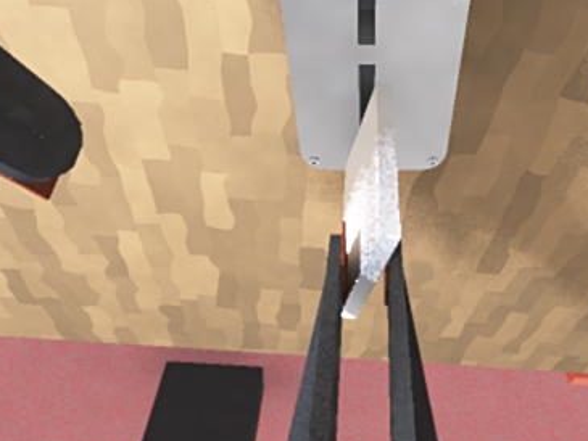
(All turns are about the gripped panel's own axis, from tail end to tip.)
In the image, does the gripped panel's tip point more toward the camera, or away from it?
Away
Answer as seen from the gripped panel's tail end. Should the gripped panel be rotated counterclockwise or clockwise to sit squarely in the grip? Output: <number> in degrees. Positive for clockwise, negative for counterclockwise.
-17
